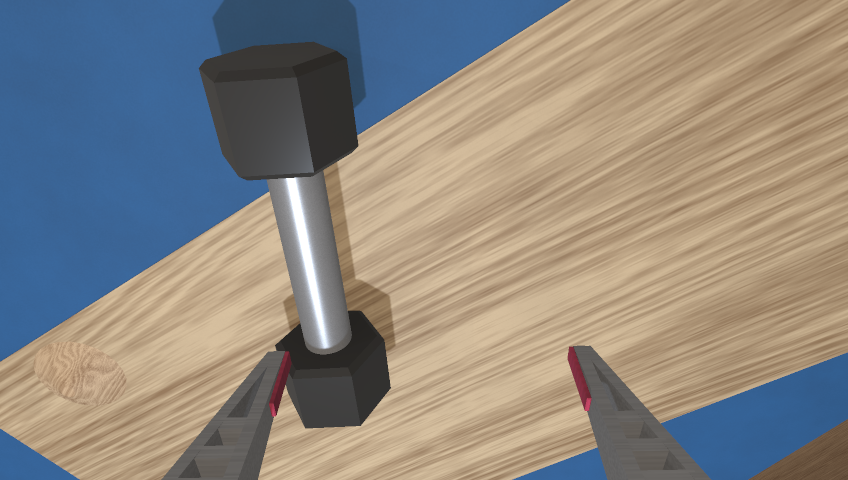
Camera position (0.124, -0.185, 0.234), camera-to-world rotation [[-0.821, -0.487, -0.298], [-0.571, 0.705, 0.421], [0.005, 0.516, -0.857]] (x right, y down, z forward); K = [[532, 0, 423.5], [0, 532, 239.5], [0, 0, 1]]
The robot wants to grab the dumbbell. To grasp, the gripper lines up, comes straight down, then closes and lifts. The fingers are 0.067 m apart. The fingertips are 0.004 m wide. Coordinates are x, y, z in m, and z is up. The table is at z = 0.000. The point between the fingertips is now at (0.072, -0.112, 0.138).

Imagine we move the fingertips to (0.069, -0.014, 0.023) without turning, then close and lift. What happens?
It swings in the fingers, since they grip too far from its center of mass.

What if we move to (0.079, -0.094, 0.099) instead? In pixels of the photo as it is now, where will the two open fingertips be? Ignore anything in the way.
(269, 294) and (481, 290)

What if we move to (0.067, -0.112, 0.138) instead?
(306, 364) and (581, 359)
